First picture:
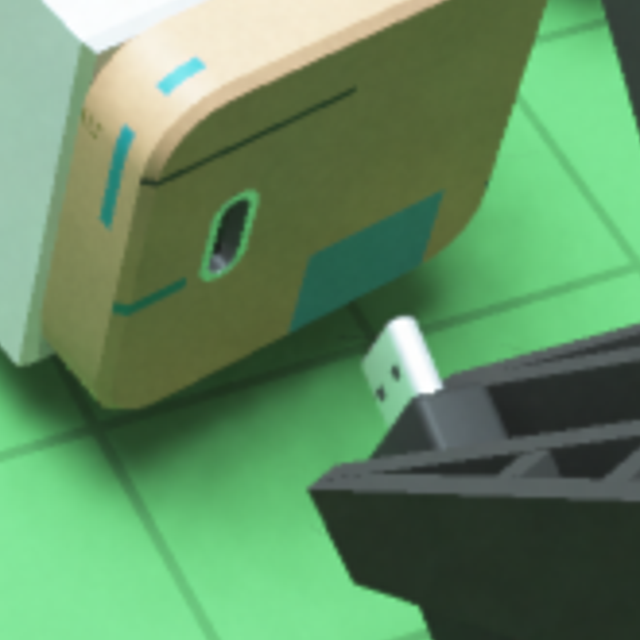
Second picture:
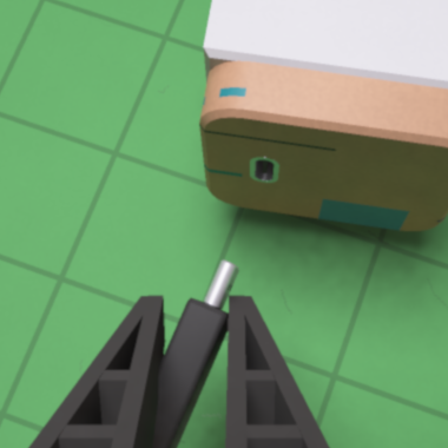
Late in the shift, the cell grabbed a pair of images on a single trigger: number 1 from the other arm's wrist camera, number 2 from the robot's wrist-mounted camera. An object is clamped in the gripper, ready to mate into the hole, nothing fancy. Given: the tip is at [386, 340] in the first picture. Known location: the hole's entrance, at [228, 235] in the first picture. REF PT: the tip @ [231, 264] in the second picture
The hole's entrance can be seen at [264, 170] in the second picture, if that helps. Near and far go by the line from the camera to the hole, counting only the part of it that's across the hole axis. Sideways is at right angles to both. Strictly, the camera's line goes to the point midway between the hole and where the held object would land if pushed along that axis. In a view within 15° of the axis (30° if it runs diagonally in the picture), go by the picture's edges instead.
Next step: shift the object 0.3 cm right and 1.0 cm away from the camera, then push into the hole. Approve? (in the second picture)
Not yet. Swing the object's tail end 14 degrees right and 13 degrees toward the camera, pivoting on its tip. Then make that move, and push it straight in.
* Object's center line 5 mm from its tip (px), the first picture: [411, 399]
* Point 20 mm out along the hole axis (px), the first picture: [385, 408]
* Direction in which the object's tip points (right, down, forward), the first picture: [-0.30, -0.80, 0.52]
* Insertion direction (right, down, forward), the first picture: [-0.57, -0.59, 0.57]
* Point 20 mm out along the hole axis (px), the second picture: [245, 284]
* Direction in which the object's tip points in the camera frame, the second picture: [0.40, -0.92, 0.03]
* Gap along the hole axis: 2.0 cm
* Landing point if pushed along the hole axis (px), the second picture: [251, 144]
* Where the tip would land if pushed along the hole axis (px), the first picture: [226, 167]

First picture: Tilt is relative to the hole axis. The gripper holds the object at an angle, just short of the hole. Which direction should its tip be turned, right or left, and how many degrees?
Left, 19 degrees
